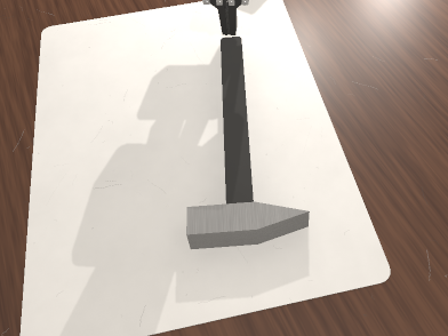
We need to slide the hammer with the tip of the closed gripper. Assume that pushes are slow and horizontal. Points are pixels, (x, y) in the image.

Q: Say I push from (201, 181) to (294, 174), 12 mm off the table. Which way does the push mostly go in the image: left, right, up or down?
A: right

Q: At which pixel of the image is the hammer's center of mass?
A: (236, 209)

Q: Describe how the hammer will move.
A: It slides, and turns clockwise by about 60° (seen from above).
